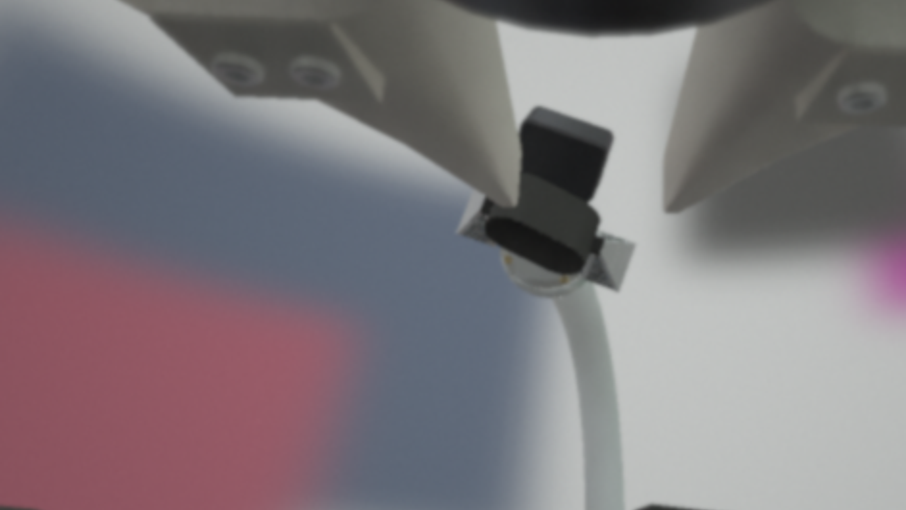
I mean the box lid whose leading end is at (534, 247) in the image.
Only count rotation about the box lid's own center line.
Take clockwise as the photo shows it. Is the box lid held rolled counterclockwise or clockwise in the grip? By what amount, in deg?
clockwise, 13°
